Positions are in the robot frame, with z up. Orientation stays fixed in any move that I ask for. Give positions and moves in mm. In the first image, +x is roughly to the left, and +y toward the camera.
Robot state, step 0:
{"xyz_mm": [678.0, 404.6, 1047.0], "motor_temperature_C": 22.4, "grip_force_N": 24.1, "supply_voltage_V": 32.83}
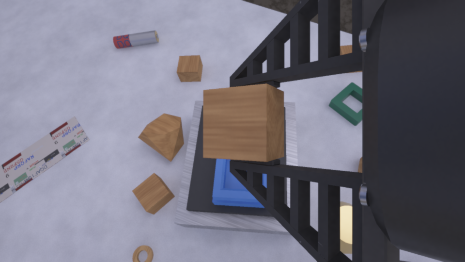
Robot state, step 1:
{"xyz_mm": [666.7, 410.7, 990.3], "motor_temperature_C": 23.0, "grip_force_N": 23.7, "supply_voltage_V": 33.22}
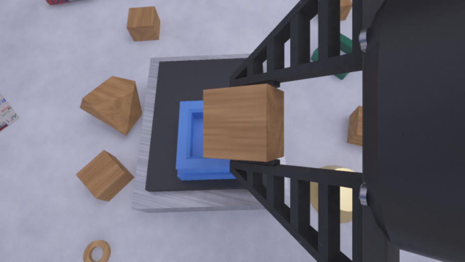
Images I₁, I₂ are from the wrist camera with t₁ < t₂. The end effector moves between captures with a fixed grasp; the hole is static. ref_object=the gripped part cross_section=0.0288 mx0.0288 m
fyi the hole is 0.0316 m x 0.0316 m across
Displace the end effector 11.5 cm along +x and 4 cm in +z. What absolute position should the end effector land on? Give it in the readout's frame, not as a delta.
[781.7, 410.7, 1030.3]
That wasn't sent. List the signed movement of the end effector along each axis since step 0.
[-11.3, 6.1, -56.7]
